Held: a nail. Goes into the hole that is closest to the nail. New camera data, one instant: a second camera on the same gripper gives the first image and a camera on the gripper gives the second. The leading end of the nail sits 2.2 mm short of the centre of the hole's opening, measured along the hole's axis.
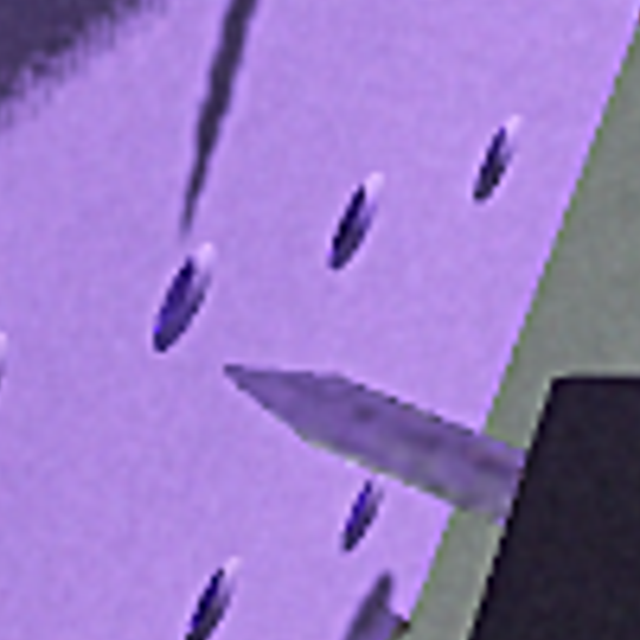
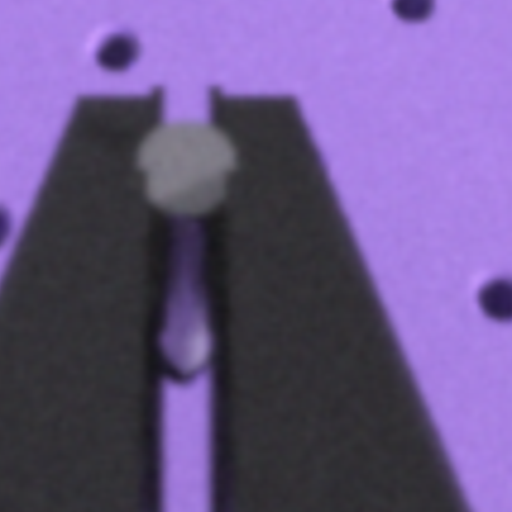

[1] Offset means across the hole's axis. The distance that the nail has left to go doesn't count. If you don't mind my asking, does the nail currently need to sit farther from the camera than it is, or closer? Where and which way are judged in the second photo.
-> farther
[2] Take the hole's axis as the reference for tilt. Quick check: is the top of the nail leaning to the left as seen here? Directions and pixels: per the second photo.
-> Yes.
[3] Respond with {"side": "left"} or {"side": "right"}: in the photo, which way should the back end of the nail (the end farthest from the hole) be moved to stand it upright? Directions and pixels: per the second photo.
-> {"side": "right"}
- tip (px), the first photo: (226, 370)
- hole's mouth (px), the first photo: (184, 297)
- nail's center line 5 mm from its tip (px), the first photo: (385, 435)
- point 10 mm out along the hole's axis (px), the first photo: (497, 448)
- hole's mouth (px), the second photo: (178, 358)
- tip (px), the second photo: (186, 370)
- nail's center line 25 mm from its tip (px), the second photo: (186, 178)
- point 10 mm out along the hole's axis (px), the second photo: (193, 291)
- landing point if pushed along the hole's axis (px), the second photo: (183, 384)
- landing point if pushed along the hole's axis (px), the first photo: (157, 336)
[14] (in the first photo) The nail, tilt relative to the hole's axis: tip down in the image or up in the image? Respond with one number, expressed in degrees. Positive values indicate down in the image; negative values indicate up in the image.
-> 3
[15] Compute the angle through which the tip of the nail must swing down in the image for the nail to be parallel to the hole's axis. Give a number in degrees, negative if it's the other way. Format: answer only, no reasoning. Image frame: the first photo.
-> -3
